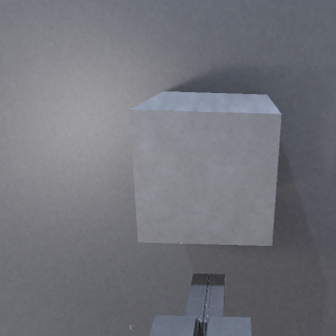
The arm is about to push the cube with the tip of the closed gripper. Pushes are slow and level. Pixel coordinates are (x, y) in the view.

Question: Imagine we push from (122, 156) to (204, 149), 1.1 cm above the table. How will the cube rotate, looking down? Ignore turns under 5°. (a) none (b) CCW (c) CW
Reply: a
